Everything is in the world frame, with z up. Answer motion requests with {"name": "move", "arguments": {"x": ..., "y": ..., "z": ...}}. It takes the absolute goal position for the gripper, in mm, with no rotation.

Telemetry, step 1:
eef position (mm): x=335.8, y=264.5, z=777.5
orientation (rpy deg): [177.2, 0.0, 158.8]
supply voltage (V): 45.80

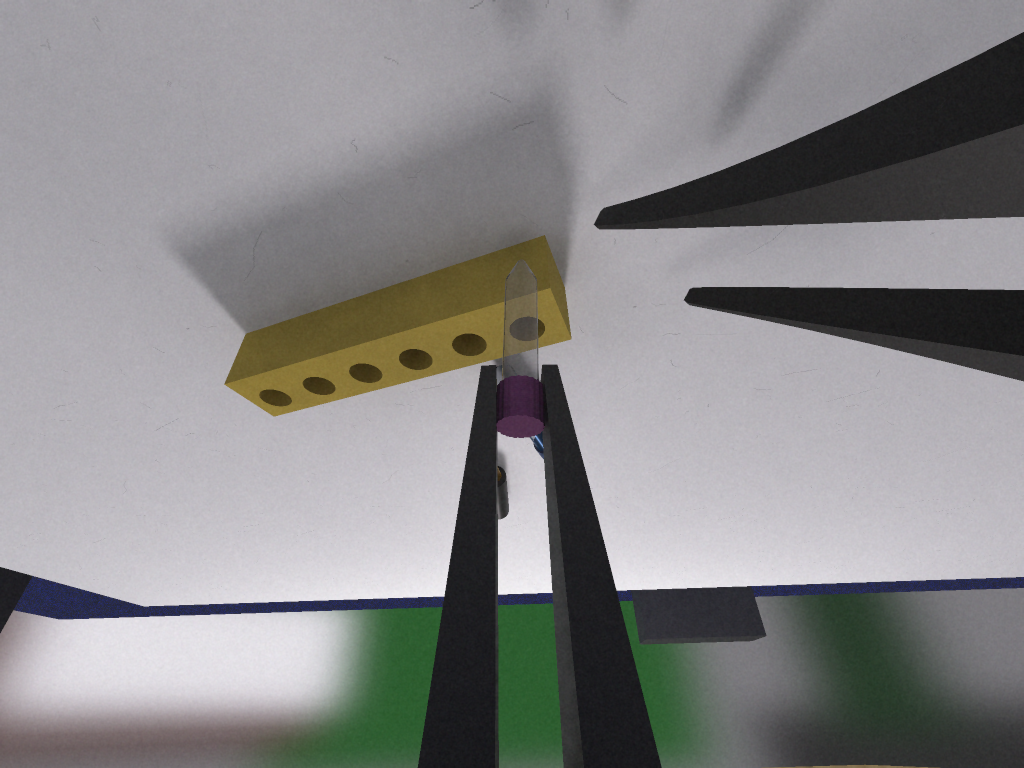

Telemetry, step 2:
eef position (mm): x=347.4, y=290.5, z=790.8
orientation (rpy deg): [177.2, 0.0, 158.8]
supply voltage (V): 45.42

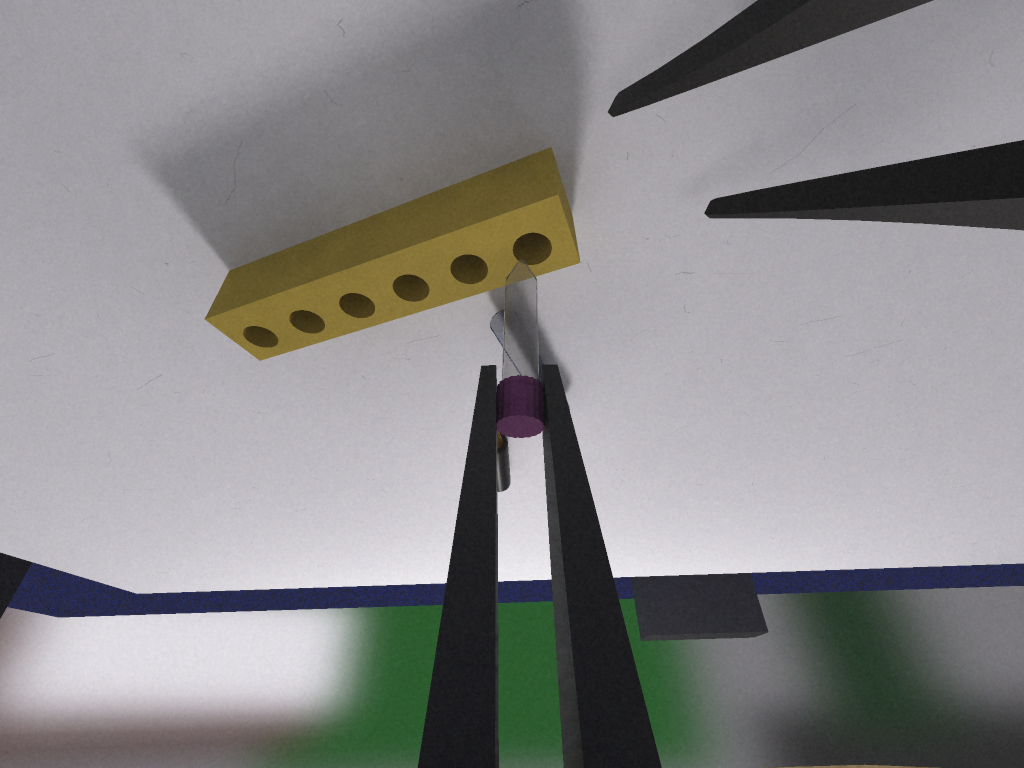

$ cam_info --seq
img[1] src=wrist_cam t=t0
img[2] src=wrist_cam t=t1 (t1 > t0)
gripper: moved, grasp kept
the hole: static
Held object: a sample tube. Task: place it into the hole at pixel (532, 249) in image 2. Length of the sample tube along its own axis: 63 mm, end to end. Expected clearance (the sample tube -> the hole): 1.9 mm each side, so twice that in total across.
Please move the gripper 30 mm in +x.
{"name": "move", "arguments": {"x": 377.4, "y": 290.5, "z": 790.8}}
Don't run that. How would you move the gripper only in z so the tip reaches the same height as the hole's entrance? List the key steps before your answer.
Now at x=347.4, y=290.5, z=790.8
Move by x=0.0, y=0.0, z=-13.5
x: 347.4 + 0.0 = 347.4
y: 290.5 + 0.0 = 290.5
z: 790.8 - 13.5 = 777.3
=> {"name": "move", "arguments": {"x": 347.4, "y": 290.5, "z": 777.3}}
